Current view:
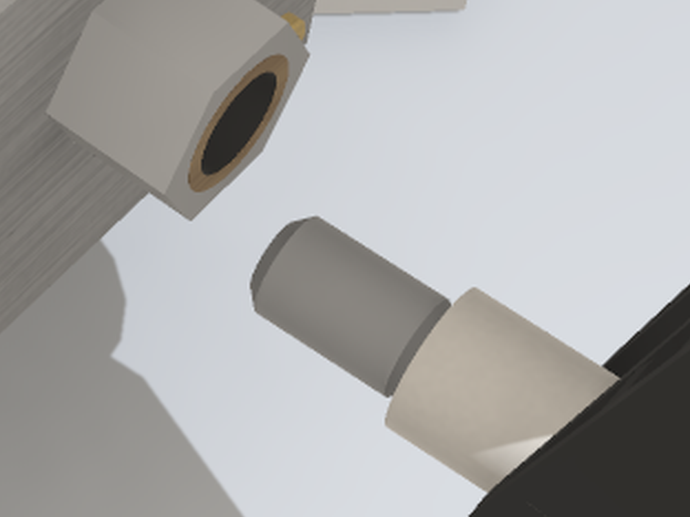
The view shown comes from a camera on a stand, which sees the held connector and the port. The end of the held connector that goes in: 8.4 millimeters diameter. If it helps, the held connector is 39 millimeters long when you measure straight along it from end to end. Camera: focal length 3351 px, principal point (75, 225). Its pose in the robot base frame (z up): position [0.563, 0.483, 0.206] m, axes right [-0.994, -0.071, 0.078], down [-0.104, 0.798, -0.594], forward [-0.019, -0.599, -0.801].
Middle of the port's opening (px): (238, 123)
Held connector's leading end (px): (273, 255)
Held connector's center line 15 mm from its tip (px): (443, 365)
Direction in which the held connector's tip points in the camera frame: [-0.80, -0.52, 0.29]
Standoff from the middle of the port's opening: 4 mm
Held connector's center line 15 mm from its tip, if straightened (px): (438, 369)
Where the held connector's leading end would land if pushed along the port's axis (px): (226, 223)

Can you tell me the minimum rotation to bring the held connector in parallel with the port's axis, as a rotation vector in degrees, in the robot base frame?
[1, 1, -3]

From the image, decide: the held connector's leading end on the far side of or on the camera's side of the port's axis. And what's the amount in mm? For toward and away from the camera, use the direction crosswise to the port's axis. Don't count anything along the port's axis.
11 mm to the far side

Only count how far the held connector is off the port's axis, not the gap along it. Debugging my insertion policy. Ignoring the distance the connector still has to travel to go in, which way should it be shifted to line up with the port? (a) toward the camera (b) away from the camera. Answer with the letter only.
a

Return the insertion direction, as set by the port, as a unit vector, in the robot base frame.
[0.82, -0.57, 0.00]

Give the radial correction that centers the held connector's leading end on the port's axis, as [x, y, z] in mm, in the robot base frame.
[0.5, 0.8, 12.8]

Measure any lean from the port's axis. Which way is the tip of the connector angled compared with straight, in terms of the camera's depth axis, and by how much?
Toward the camera, 2°
